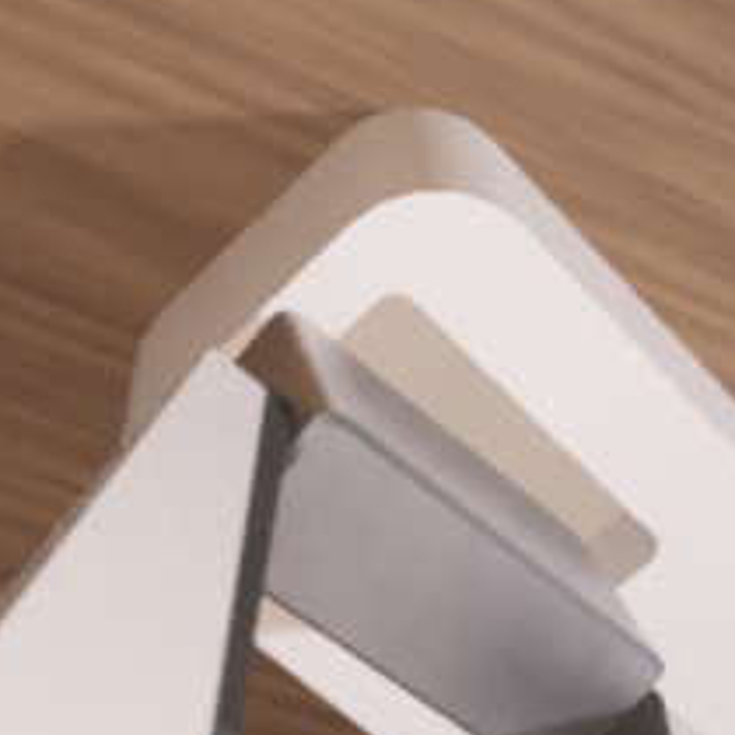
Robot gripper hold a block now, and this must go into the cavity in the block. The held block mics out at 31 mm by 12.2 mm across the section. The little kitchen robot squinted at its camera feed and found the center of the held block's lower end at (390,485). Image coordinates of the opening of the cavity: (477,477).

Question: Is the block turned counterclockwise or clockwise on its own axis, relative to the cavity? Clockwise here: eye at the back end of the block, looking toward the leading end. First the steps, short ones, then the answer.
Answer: Across its leading end, its midline runs from (343,538) to (437,431)
Matched to the cavity, that would run from (339,535) to (441,434)
So it's rolled about 4° counterclockwise
=> counterclockwise

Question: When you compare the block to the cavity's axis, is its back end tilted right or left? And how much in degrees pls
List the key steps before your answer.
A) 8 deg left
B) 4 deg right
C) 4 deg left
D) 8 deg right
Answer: Leading end at (390,485)
20 mm back along its center line: (446,604)
If it were straight, that would be at (408,631)
The difference has a component of 42.0 px right
At about 15.33 px/mm, that's 42.0 / 15.33 = 2.7 mm
Its back end leans asin(2.7 / 20) = 8° that way, so its leading end points left
=> D

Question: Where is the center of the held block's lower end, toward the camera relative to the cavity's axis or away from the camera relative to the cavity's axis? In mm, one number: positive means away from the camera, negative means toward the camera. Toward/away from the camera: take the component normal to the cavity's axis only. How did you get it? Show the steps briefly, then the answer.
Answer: Leading end at (390,485), cavity at (477,477)
Gap along the axis ≈ 2.8 mm
Pushed straight in, it lands at (387,468)
Its miss has a component of 24.7 px toward the camera
Scale that way ≈ 11.45 px/mm
Offset = 24.7 / 11.45 = 2.2 mm
=> -2.2

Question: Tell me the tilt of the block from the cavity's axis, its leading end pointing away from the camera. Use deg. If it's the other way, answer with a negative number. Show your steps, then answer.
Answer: If it were straight, the block would be seen about 29° from end-on
It's seen about 25° from end-on
Its back end leans 29 - 25 = 4° toward the camera, so its leading end points away from the camera
=> 4

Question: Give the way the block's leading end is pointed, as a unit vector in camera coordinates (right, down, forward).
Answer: [-0.22, -0.47, 0.85]

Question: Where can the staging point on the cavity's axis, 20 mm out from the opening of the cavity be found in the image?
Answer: (508,618)
